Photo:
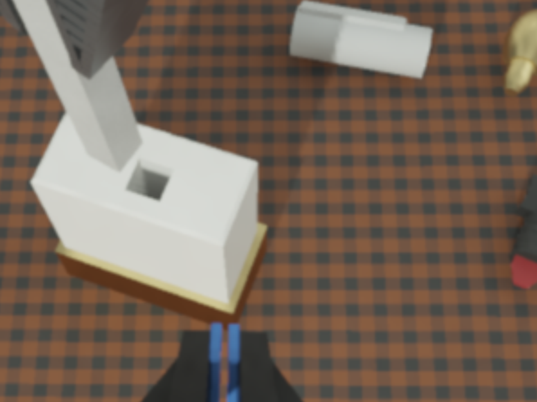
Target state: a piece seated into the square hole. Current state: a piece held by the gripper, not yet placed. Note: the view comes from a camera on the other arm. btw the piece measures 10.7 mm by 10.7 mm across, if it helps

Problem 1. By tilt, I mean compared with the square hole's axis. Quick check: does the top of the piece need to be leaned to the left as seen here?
No.
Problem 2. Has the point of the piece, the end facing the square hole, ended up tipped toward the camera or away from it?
Toward the camera
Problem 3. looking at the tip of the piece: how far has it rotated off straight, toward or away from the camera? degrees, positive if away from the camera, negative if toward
-2°
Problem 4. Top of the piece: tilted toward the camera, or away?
Away
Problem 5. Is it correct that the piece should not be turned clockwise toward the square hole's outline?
Yes
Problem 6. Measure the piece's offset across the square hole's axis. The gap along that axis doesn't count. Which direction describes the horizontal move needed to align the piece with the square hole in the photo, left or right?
Right
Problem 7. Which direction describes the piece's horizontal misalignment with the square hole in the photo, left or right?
Left
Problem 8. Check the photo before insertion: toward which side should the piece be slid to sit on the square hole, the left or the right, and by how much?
The right, 6.7 mm
